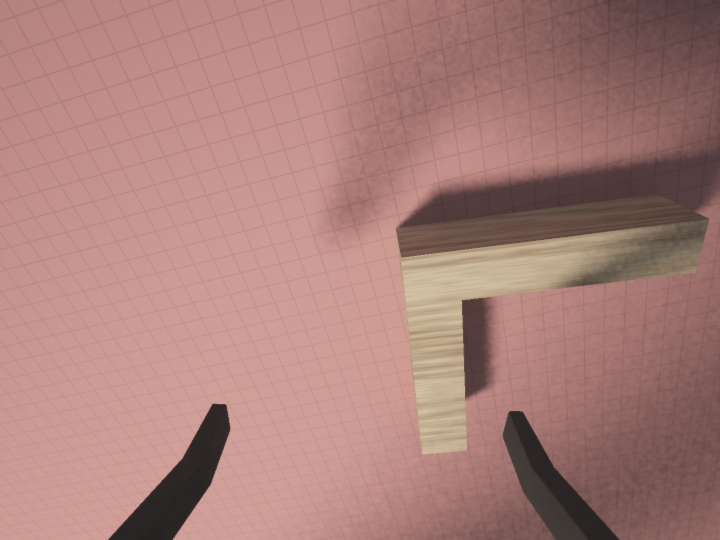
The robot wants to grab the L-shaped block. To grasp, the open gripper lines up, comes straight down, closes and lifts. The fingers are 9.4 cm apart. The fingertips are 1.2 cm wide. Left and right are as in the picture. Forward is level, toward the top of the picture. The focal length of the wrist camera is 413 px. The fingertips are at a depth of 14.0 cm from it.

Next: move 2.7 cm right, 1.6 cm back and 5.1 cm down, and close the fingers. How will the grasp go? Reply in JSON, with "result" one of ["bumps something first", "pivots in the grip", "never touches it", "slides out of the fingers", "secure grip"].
{"result": "secure grip"}

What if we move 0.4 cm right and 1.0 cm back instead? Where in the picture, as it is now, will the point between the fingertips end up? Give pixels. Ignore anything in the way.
[377, 442]

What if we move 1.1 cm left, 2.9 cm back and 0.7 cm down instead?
[337, 461]

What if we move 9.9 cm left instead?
[78, 419]
